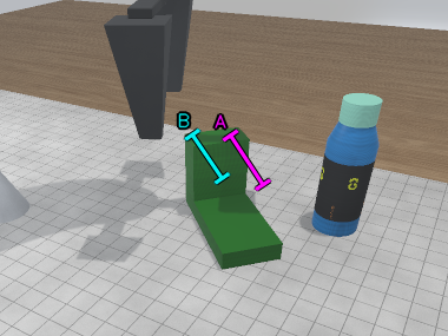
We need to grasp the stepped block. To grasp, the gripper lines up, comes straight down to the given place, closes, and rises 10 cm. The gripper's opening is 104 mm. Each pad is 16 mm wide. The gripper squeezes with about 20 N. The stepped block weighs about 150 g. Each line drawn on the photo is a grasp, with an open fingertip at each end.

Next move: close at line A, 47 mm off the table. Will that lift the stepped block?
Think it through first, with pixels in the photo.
Open fingertips: (230, 135) and (262, 184)
Way in: clear.
The fingers overlap it by 22 mm from their tips.
Width at the pads: 28 mm
Once gripped, the pads press on it head-on.
Weight: about 150 g
Center of mass: (223, 193), 32 mm horizontally from the middle of where it's gripped
The pads can hold that.
Answer: Yes.
